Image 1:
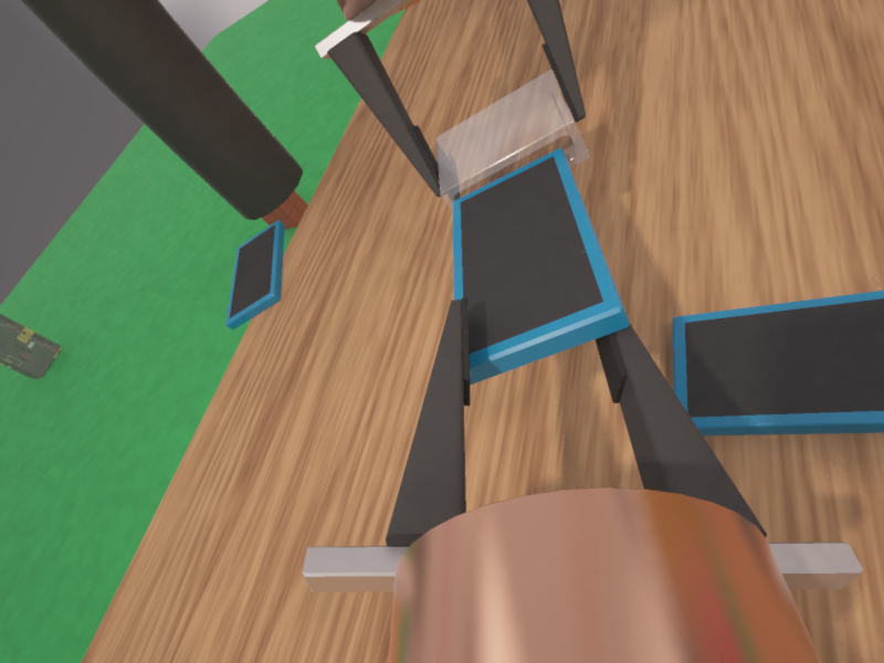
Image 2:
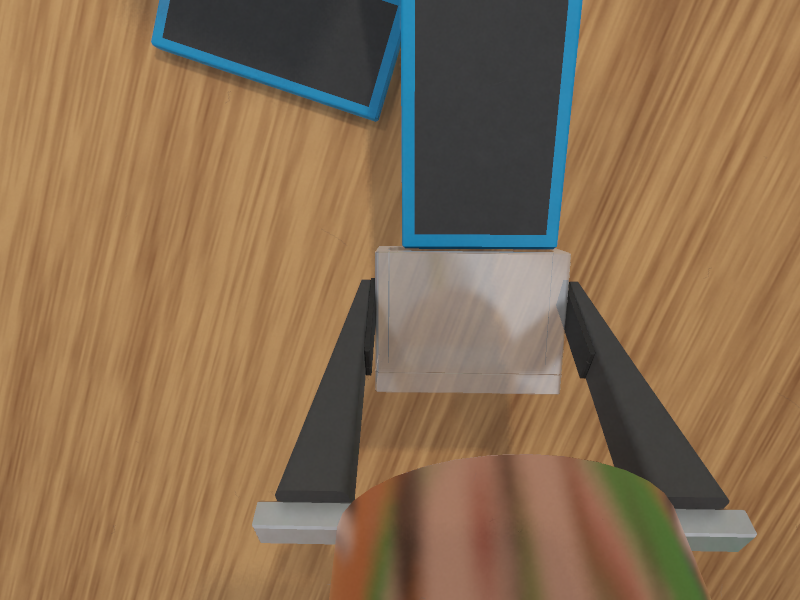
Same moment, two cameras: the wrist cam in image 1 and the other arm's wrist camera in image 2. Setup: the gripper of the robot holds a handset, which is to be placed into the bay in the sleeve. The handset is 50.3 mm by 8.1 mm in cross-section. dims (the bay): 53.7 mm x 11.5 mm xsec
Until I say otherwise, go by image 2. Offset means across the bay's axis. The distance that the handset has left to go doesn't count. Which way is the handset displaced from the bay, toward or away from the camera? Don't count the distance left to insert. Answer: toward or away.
away

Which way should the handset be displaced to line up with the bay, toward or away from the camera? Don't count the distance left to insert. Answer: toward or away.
toward

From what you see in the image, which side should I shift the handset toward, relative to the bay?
The left

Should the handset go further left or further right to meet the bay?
left

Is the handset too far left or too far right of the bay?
right

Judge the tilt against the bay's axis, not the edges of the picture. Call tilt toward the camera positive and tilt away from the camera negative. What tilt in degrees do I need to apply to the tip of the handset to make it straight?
+8°

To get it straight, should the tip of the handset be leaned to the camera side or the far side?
Lean it 8° to the camera side.

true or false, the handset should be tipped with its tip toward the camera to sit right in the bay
true
